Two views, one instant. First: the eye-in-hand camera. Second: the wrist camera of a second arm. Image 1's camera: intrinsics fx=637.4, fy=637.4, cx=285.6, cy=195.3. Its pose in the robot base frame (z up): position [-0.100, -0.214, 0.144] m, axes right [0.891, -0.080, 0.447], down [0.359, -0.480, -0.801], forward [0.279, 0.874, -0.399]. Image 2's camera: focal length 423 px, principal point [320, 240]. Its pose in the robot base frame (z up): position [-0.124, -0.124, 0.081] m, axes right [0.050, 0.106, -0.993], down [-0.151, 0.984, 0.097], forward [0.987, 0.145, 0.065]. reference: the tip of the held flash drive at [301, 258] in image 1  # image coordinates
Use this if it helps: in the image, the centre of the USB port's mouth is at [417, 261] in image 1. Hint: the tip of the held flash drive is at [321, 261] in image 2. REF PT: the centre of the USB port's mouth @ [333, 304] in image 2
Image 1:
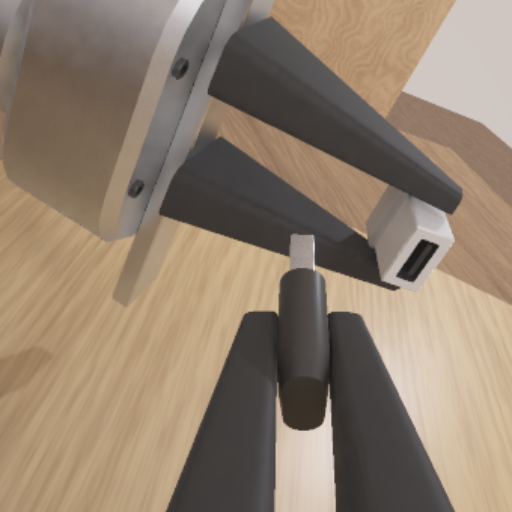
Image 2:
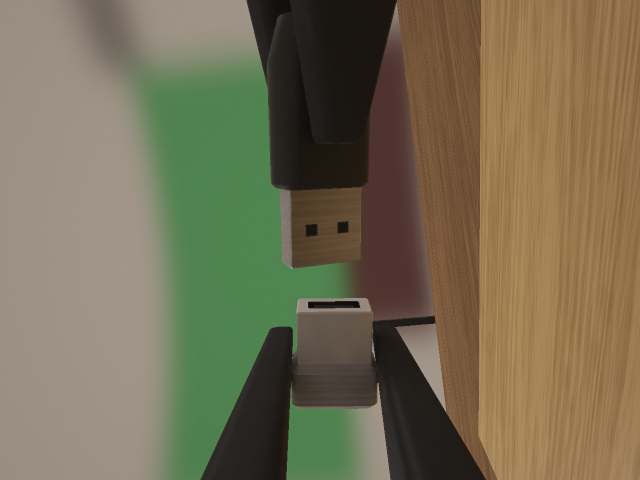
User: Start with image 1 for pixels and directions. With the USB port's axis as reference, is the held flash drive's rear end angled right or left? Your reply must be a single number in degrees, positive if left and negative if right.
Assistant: 0.6

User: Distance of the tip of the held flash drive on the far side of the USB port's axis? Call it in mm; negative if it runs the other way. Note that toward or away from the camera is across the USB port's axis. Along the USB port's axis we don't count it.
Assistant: -21

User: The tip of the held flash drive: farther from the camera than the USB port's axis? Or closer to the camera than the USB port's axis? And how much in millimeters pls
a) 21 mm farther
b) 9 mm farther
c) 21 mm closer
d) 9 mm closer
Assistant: c

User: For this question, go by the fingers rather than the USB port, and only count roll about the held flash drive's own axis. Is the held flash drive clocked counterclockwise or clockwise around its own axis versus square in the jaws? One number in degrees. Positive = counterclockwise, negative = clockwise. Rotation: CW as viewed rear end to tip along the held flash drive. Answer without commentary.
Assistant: 1.5

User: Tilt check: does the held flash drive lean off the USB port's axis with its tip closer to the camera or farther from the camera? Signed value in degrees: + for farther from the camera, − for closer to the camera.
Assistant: 0.8

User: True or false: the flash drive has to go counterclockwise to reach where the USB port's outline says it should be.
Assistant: False.

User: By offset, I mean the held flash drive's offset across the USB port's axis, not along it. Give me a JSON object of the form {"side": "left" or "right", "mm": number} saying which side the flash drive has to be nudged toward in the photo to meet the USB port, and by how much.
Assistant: {"side": "right", "mm": 24}

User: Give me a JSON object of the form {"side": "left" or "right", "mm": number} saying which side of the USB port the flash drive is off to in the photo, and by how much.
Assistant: {"side": "left", "mm": 24}
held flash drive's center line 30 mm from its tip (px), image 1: [303, 376]
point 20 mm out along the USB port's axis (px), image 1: [433, 321]
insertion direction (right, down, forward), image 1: [0.00, -0.55, 0.84]
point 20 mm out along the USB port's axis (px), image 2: [334, 222]
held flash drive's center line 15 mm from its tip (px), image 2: [320, 166]
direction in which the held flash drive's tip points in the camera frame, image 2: [0.01, 0.98, 0.20]
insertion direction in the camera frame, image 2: [0.00, 0.98, 0.19]
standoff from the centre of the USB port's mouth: 19 mm
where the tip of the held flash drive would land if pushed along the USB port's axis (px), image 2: [322, 368]
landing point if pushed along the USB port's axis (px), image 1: [300, 205]
